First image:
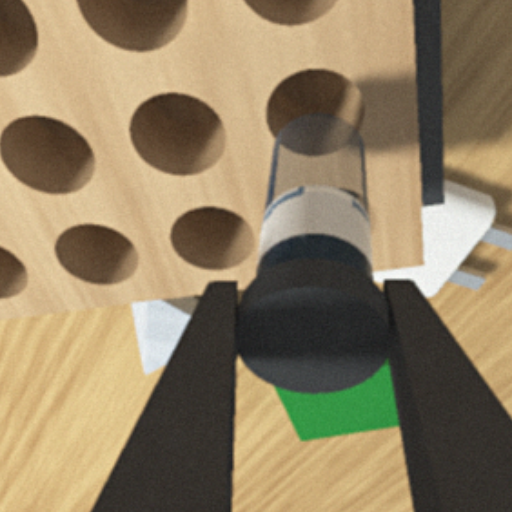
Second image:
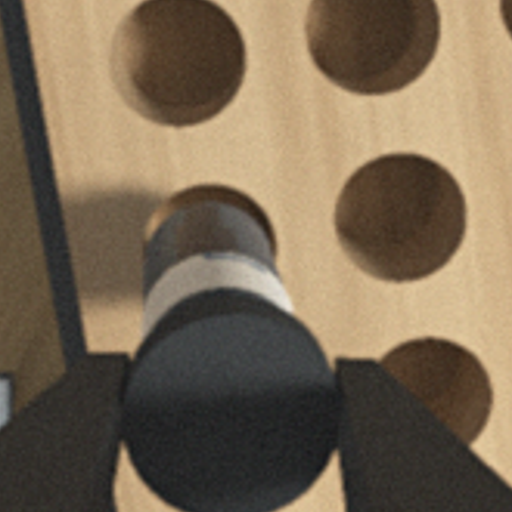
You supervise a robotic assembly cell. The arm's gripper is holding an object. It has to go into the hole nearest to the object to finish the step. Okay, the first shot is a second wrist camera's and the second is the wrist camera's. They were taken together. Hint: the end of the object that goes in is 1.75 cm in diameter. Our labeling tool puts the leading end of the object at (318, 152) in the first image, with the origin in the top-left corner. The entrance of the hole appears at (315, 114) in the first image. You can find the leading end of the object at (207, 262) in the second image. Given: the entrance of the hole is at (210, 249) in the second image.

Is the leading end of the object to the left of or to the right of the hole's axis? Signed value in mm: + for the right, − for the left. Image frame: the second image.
-0.3
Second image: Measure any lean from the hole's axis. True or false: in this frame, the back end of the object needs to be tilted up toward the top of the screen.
True
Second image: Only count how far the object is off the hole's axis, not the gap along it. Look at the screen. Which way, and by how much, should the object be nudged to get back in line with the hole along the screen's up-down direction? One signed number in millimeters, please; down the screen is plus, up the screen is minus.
+1.2 mm
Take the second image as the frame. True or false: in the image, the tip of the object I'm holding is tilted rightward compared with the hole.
False
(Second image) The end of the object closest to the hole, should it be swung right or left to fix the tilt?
It should be swung right.
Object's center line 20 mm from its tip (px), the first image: (316, 214)
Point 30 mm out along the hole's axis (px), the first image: (320, 205)
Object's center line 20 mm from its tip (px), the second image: (215, 312)
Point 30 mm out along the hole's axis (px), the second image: (209, 310)
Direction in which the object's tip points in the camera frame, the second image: [-0.09, -0.16, 0.98]
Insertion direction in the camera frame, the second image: [-0.03, -0.12, 0.99]
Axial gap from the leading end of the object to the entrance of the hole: 11.9 mm
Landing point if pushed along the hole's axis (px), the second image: (207, 241)
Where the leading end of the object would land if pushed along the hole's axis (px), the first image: (316, 120)
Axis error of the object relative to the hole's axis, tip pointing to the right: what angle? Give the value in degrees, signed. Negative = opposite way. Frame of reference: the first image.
3
